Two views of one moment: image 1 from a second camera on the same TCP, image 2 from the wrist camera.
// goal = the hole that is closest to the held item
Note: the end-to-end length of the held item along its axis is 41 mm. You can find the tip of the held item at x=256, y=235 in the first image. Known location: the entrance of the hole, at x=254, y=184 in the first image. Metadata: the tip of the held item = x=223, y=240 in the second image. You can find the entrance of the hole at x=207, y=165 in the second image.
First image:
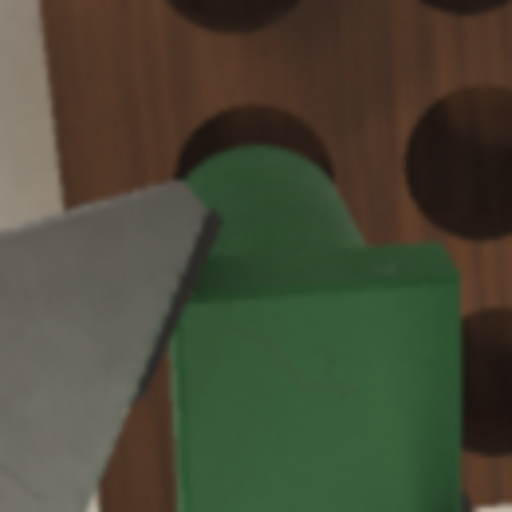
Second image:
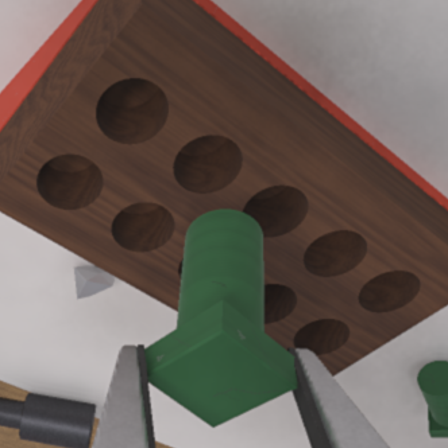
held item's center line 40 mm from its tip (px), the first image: x=322, y=417
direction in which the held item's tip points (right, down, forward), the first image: [-0.22, -0.31, 0.92]
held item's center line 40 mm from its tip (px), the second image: x=217, y=382
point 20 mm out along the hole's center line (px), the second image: x=218, y=217
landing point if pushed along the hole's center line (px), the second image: x=207, y=165
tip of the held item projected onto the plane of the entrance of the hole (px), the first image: x=254, y=184

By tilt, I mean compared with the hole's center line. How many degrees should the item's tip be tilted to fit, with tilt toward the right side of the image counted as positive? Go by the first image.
6°

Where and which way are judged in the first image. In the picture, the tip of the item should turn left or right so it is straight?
right

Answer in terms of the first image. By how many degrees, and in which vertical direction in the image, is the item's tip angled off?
8° up

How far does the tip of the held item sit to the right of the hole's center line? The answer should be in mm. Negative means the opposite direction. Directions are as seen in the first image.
0.0

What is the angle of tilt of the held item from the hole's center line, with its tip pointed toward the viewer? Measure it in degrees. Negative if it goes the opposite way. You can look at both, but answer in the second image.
-3

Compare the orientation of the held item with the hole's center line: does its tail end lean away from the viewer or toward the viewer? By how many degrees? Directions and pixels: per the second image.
toward, 3 degrees
